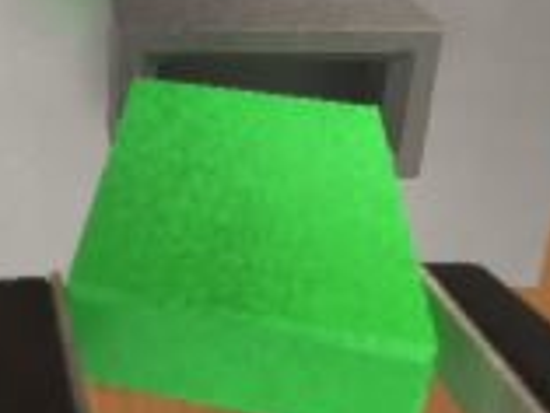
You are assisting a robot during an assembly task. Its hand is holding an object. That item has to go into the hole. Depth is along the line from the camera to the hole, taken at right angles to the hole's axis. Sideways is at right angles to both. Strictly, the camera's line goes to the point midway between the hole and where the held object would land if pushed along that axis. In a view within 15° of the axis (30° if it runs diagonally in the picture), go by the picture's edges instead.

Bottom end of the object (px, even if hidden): (247, 125)
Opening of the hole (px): (273, 107)
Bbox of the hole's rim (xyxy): [157, 67, 395, 145]
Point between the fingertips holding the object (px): (231, 294)
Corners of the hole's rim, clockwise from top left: (160, 69), (395, 67), (383, 144), (157, 145)
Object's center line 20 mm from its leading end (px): (242, 226)
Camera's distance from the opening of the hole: 10.6 cm
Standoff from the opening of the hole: 4.4 mm
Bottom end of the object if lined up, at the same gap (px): (283, 125)
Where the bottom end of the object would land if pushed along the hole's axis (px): (239, 107)
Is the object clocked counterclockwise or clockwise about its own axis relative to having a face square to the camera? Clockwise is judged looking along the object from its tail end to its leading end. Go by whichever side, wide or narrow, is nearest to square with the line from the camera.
Clockwise
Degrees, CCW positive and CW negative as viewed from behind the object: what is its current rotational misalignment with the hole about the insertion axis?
-2.1°
